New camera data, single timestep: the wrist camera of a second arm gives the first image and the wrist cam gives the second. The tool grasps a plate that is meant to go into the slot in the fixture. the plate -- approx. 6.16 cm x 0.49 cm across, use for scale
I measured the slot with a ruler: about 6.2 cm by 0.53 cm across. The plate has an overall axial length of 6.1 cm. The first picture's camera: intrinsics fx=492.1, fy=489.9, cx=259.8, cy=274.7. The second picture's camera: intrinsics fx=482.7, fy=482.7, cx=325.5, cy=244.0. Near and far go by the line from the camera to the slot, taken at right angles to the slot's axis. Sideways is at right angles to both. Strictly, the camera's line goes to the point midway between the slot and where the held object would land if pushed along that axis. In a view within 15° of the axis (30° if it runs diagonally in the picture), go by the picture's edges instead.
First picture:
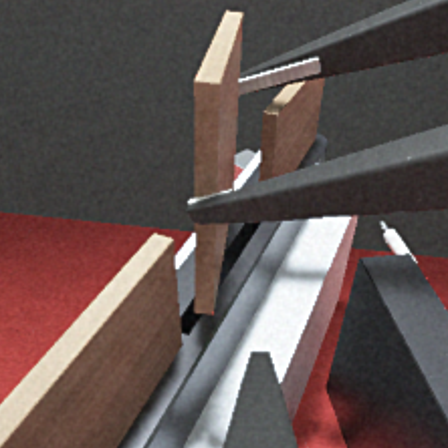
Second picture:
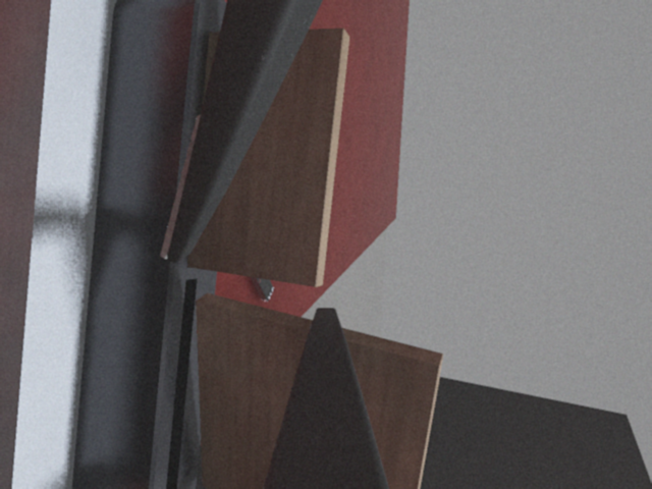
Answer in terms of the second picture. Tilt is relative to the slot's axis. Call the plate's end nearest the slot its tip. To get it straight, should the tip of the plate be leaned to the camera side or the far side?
Lean it 2° to the far side.
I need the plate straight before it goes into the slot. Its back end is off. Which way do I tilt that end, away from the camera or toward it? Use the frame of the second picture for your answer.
Toward the camera.
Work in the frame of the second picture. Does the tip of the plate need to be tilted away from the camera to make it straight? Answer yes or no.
yes
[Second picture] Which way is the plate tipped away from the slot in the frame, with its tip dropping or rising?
rising
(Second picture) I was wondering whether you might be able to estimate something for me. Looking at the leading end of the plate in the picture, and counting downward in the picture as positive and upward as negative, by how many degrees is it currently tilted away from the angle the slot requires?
-4°
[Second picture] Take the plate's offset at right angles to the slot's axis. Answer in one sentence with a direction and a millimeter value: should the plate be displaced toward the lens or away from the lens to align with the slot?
It should be displaced 3.7 mm toward the lens.
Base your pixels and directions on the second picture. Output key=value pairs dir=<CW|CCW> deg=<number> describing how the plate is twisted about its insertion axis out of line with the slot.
dir=CCW deg=18
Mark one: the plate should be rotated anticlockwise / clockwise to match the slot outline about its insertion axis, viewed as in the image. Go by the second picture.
clockwise
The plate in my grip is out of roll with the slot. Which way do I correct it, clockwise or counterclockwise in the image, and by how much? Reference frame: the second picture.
Clockwise, by 18°.
